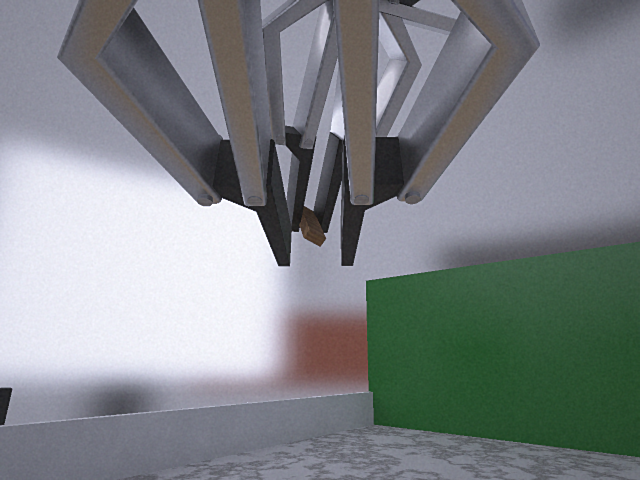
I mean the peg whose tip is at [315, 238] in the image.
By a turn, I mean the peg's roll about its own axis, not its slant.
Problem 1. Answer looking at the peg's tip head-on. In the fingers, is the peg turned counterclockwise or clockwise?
Clockwise
